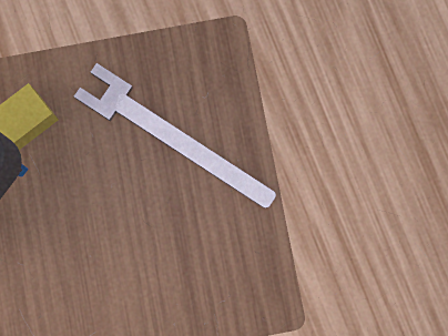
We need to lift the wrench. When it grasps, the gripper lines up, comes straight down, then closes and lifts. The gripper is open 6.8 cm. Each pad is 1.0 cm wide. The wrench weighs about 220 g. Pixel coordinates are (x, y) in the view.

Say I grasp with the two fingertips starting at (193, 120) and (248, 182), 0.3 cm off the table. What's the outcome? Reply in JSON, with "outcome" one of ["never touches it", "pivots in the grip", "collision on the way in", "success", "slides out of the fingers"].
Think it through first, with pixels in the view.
Way in: a finger hits the wrench at (245, 186).
Answer: {"outcome": "collision on the way in"}
